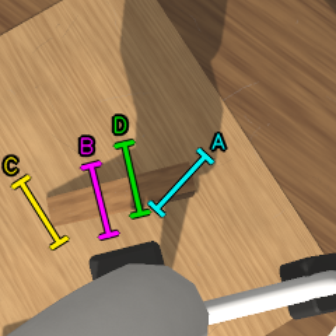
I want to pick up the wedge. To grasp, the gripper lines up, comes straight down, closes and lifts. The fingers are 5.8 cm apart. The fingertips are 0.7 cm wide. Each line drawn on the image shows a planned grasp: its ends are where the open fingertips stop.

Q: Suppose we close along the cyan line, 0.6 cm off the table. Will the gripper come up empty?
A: Yes
